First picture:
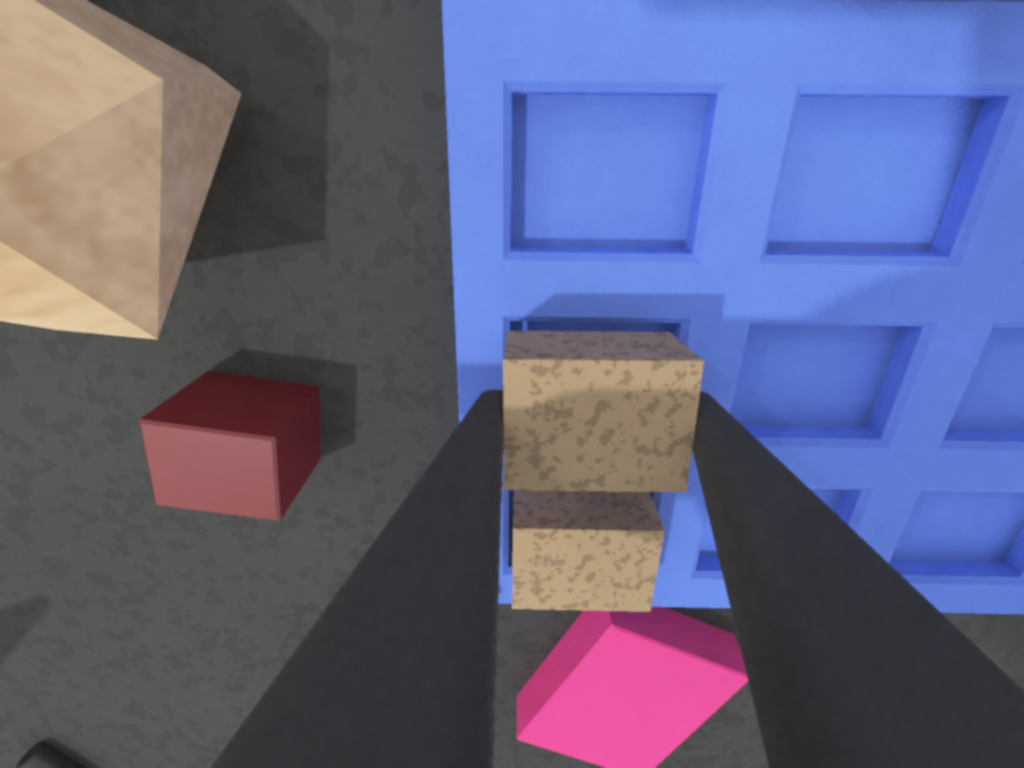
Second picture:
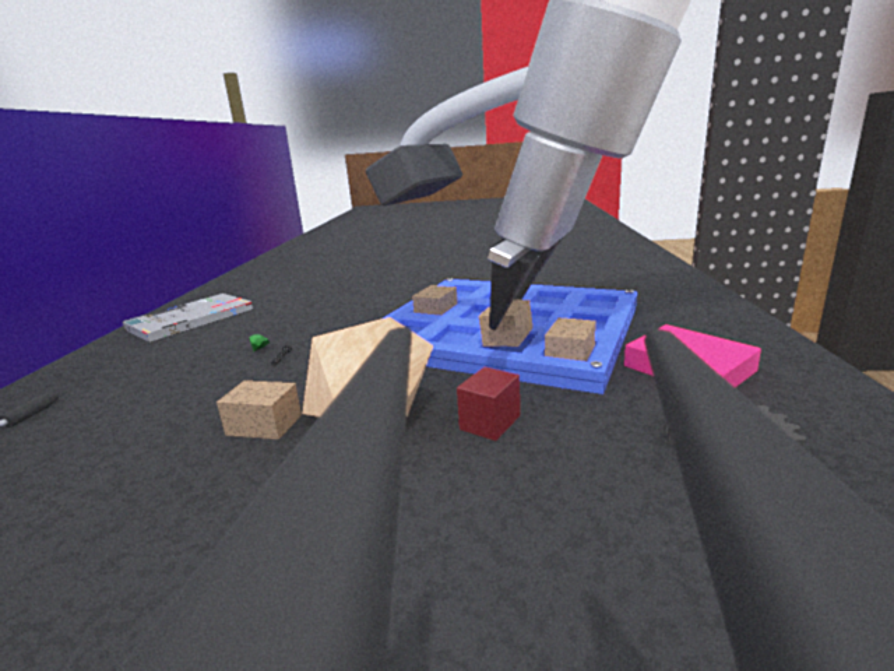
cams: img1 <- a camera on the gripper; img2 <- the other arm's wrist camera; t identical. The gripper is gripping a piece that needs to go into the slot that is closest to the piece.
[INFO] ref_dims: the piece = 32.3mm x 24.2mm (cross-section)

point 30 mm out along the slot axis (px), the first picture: x=615, y=464
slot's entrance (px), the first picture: x=591, y=383
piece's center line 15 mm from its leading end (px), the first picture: x=594, y=416
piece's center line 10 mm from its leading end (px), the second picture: x=506, y=322
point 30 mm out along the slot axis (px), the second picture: x=508, y=296
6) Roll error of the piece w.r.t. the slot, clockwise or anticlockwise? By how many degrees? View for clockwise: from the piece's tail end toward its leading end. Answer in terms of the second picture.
anticlockwise, 1 degree
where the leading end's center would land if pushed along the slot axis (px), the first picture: x=583, y=383
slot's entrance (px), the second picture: x=509, y=339
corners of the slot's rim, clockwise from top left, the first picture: x=509, y=322, x=683, y=325, x=664, y=439, x=509, y=436
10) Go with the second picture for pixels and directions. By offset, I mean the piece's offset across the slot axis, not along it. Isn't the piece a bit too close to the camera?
Yes
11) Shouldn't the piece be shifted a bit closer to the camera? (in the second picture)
No
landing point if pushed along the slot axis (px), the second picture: x=508, y=340
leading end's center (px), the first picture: x=584, y=388
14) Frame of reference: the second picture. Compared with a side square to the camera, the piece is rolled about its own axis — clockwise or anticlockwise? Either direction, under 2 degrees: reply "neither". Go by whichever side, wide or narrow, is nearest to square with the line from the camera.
clockwise
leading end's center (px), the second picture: x=508, y=336
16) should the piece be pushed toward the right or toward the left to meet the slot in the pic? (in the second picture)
toward the right
